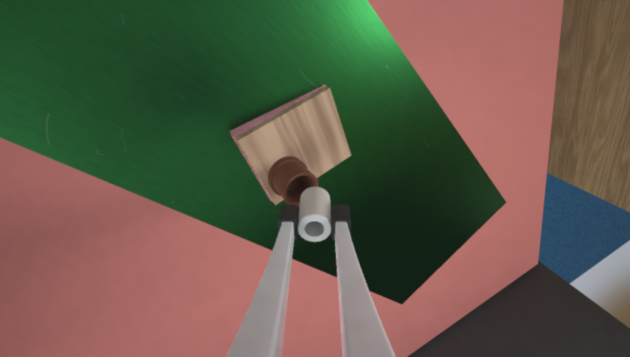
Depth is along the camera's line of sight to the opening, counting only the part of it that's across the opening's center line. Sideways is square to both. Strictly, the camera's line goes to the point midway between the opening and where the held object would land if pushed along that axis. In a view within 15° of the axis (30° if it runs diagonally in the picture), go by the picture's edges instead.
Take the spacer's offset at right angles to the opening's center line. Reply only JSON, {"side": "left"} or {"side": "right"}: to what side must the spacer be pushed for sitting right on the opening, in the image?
{"side": "left"}

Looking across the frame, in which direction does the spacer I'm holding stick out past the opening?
To the right.

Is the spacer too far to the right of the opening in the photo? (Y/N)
Y

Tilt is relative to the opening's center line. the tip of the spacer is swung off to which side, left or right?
right

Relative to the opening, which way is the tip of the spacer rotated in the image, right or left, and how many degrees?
Right, 24 degrees
